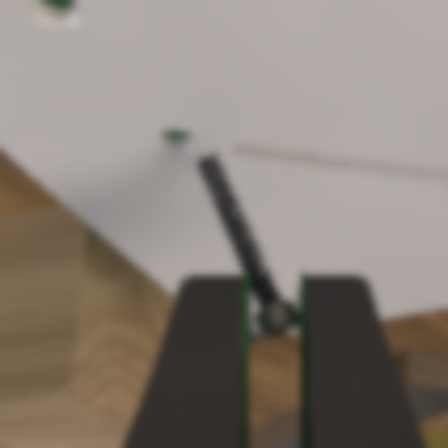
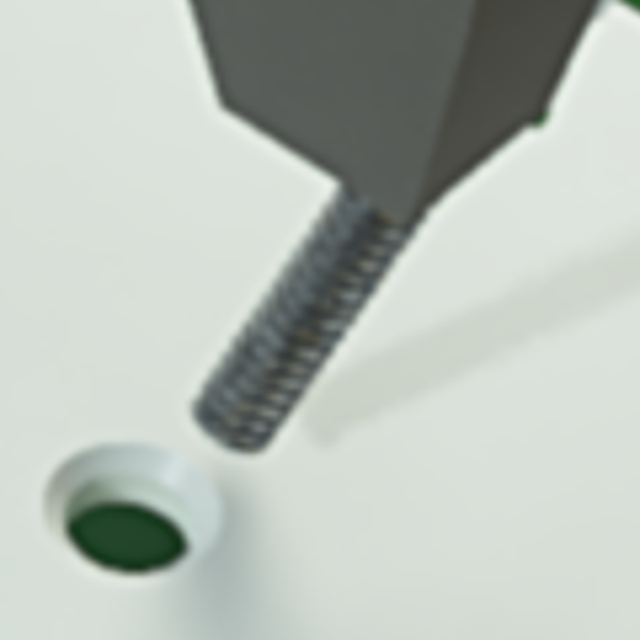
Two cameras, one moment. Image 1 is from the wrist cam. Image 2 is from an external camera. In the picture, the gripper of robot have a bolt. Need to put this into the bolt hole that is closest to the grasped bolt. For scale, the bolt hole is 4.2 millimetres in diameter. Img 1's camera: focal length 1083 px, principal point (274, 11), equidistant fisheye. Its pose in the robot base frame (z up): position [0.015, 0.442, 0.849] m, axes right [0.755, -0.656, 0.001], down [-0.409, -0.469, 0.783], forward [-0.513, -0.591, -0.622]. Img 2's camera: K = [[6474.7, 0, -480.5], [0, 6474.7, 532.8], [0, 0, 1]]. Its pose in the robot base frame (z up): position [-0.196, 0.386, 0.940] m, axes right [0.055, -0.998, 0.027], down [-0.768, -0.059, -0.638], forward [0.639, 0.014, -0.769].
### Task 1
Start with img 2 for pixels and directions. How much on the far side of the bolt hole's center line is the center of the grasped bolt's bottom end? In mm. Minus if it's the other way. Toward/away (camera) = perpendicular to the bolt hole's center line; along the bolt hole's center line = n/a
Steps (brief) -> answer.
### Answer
Img 2: tip at (227, 427), bolt hole at (131, 509)
Img 1: tip at (206, 158), bolt hole at (175, 142)
Let g be the gap along the axis, d the offset away from img 2's camera, and s the offset to the right in img 2
s ≈ 2.5 mm
In img 2 it looks 3.0 mm out along the axis: 0.65 g + 0.76 d - 0.01 s = 3.0
In img 1 it looks 1.6 mm out along the axis: 0.85 g - 0.33 d + 0.4 s = 1.6
Solving: g = 1.7 mm, d = 2.5 mm
=> 2.5

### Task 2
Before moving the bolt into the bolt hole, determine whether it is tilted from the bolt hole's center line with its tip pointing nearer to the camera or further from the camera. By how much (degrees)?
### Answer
Nearer, 15 degrees

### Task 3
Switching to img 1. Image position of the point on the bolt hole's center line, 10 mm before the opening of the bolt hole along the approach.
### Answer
(171, 219)

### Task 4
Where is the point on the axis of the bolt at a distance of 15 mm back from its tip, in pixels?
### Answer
(257, 274)

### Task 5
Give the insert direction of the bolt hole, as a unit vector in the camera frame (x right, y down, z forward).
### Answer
[0.00, -0.78, 0.62]

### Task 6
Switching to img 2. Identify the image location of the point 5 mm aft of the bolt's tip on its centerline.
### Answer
(305, 313)

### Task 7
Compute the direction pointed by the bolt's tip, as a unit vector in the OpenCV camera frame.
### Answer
[-0.42, 0.70, 0.58]

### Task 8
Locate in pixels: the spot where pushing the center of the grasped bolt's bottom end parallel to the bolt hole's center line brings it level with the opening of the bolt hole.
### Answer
(221, 460)

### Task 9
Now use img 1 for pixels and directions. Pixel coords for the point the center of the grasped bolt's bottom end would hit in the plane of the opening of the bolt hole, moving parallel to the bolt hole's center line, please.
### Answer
(207, 146)
